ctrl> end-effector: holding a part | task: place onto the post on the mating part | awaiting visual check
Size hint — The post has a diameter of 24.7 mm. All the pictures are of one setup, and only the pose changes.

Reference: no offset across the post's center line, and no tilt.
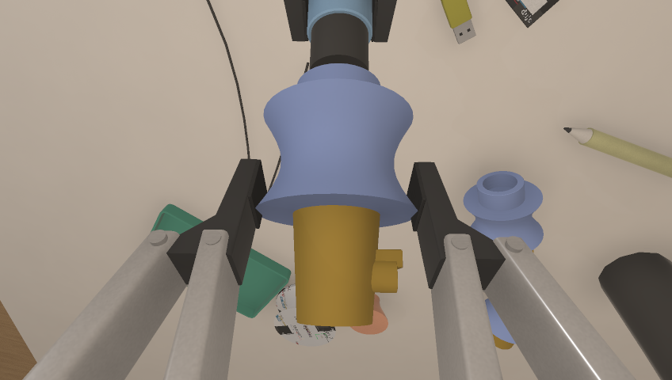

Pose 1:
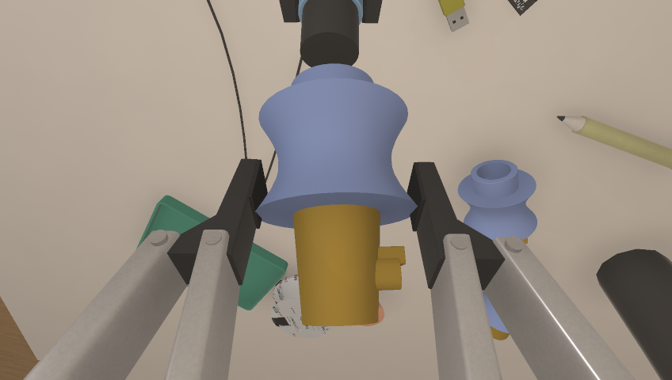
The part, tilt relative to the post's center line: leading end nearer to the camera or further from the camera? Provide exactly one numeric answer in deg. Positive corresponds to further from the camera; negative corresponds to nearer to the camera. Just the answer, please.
+0.7
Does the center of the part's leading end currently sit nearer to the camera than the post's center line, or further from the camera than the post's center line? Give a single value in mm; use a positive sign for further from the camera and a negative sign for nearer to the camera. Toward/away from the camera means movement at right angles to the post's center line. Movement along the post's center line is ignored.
+1.3
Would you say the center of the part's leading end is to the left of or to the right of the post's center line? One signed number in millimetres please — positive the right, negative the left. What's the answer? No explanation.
+1.7
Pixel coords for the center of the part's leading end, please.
(332, 90)
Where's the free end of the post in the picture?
(329, 53)

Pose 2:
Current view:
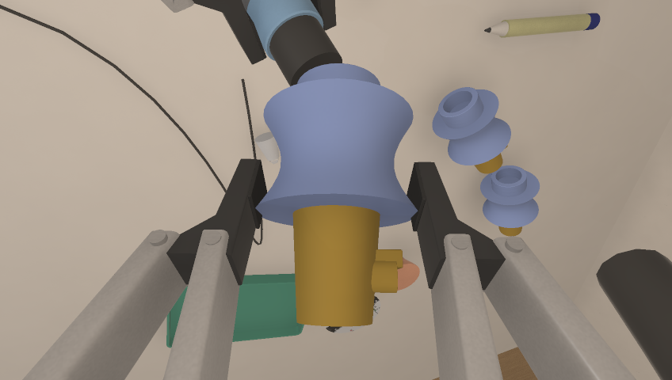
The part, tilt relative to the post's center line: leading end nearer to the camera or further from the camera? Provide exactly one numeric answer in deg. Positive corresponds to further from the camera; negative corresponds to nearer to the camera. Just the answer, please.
+12.1
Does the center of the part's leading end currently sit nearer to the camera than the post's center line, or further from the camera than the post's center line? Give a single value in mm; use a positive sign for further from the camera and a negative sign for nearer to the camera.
-1.4
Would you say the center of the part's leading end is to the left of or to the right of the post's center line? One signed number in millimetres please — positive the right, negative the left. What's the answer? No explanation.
+4.3
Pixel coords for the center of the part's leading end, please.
(338, 89)
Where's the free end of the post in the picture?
(317, 74)

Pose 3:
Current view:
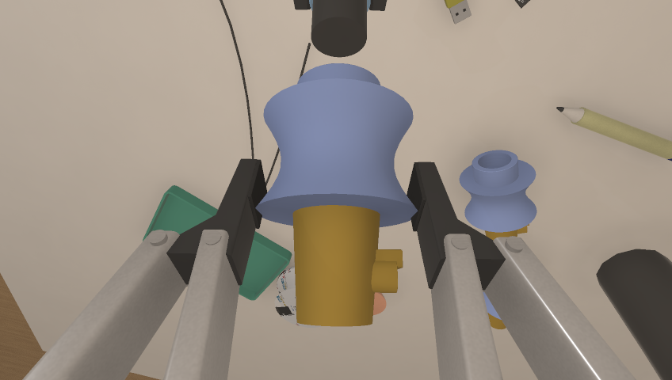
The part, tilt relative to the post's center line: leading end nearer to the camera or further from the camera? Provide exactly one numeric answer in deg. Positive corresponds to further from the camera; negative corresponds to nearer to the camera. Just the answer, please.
0.0
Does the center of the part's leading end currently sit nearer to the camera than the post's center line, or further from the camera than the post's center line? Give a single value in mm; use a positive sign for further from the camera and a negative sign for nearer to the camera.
-3.3
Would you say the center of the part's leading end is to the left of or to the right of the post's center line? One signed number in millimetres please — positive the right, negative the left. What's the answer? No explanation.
+0.5
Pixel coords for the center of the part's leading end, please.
(338, 89)
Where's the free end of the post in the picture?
(338, 38)

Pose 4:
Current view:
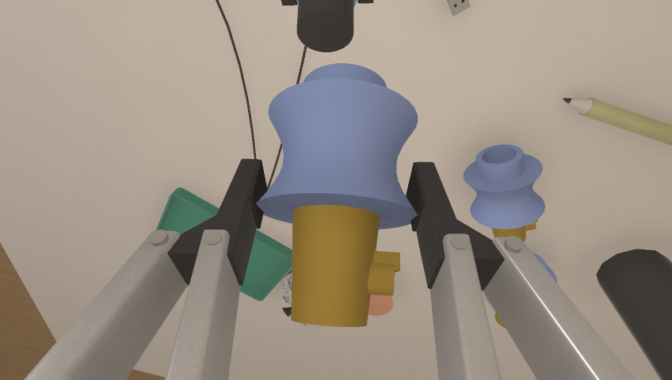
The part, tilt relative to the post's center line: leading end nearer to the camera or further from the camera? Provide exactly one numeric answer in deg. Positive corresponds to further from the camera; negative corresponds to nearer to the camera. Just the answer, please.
-0.1
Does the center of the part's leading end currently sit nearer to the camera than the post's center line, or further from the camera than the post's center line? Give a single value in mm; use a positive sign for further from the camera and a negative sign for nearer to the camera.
-0.3
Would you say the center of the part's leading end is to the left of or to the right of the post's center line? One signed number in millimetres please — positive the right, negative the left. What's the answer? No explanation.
+8.7
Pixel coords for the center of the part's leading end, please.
(344, 90)
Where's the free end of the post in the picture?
(325, 32)

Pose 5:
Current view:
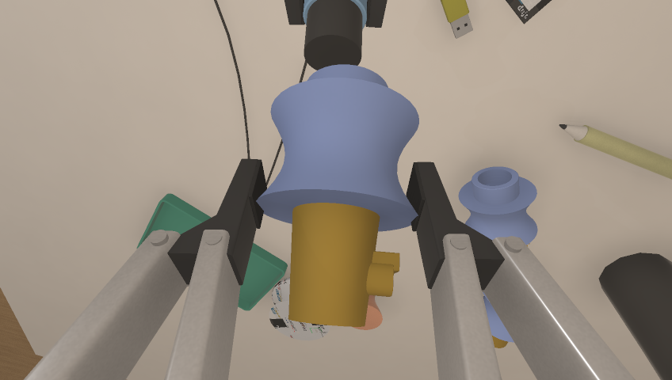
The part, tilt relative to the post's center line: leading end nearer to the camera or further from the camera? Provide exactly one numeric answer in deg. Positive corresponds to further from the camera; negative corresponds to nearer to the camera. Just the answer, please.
+1.0
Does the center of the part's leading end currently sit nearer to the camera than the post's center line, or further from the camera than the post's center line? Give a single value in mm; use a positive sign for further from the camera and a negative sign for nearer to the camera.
+0.1
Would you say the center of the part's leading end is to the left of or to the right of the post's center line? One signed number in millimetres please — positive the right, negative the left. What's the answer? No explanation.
+6.7
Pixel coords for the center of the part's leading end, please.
(347, 91)
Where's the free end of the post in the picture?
(332, 56)
